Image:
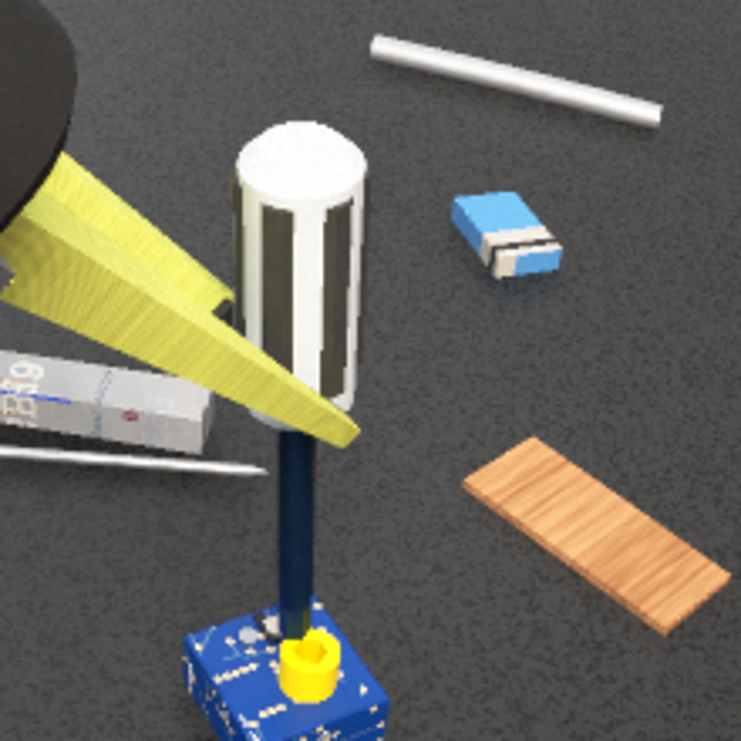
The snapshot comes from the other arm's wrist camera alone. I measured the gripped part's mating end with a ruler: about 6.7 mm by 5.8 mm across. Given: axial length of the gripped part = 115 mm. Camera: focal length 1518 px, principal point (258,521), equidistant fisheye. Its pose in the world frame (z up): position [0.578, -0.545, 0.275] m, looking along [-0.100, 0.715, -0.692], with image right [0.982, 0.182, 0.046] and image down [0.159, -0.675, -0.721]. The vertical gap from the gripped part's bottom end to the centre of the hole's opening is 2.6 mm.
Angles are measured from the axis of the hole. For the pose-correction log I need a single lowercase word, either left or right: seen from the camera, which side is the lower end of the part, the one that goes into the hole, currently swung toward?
right
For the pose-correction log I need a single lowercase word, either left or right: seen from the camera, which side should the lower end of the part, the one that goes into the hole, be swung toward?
left
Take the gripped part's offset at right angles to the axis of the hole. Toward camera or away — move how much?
2.9 mm toward the camera.
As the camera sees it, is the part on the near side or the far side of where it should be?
the far side
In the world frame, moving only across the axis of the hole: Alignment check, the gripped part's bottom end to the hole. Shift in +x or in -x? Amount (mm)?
3.9 mm +x
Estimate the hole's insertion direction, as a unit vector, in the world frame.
[0.00, 0.00, -1.00]
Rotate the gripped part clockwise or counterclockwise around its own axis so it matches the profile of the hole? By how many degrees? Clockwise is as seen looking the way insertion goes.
Hard to tell from this view: probably between 7 deg clockwise and 24 deg counterclockwise. I'd look again from closer, or from another side.
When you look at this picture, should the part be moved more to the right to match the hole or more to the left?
right
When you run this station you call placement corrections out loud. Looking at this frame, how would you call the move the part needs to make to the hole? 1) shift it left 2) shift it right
2
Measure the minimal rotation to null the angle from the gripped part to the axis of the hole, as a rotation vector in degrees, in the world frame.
[-5, 2, 0]
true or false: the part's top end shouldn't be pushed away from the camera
false
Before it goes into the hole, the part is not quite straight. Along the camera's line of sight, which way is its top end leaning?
Toward the camera
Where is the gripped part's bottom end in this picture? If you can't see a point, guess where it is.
(294,630)
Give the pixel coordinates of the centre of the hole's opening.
(310,651)
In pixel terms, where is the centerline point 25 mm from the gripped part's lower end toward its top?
(295,548)
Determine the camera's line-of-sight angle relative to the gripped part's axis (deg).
38
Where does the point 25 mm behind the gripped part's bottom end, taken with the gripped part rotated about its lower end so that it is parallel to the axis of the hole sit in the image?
(302,541)
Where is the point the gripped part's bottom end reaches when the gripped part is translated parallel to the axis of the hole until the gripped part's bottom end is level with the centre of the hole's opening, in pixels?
(293,638)
